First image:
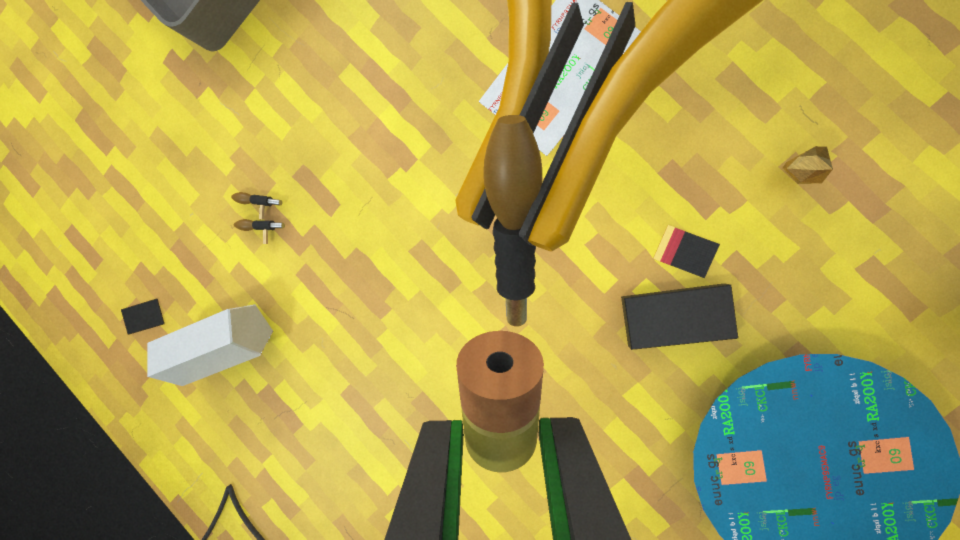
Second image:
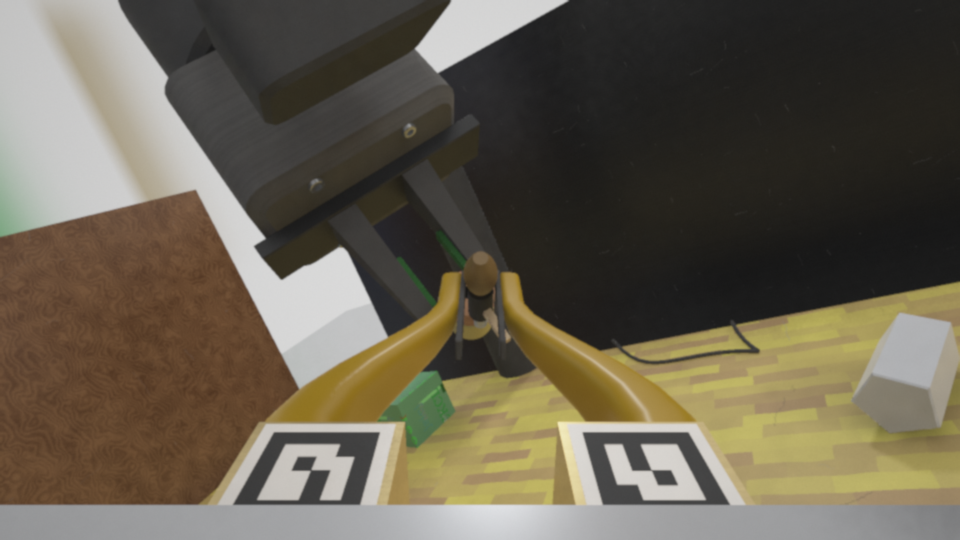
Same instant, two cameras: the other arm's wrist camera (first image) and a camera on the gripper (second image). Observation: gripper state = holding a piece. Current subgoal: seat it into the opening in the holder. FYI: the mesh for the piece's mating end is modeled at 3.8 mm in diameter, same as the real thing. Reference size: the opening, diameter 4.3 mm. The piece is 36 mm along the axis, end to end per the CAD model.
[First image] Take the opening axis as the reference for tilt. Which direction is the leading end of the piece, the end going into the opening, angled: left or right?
right

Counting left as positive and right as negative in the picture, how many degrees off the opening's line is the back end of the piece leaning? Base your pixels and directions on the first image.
2°

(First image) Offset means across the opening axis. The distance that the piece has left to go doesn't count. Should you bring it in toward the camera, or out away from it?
In toward the camera

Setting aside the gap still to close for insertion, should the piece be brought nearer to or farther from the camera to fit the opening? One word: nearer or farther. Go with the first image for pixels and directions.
nearer

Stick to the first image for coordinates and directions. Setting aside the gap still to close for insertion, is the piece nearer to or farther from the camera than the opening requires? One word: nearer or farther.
farther

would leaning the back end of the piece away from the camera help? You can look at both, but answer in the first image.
yes

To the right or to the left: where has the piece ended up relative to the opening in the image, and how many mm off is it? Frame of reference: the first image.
To the right, 2.9 mm
